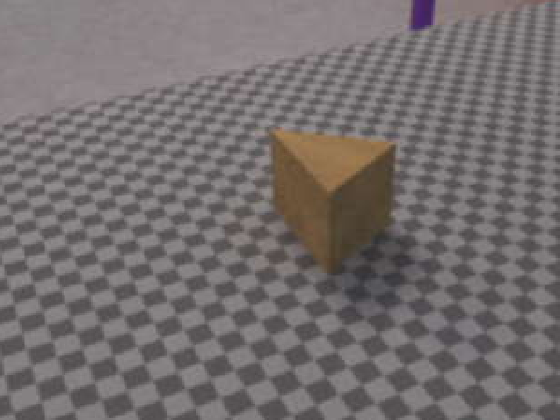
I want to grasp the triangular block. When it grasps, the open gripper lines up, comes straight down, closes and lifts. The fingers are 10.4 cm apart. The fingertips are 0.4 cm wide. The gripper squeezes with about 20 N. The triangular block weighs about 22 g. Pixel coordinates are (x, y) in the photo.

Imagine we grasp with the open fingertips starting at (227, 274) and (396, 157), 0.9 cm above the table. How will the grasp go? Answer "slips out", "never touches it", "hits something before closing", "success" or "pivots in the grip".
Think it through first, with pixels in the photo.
Way in: clear.
The fingers overlap it by 2.8 cm from their tips.
Width at the pads: 2.5 cm
Once gripped, the pads press on it about 25° from head-on.
Weight: about 22 g
Center of mass: (330, 195), 0.5 cm horizontally from the middle of where it's gripped
The pads can hold that.
Answer: success
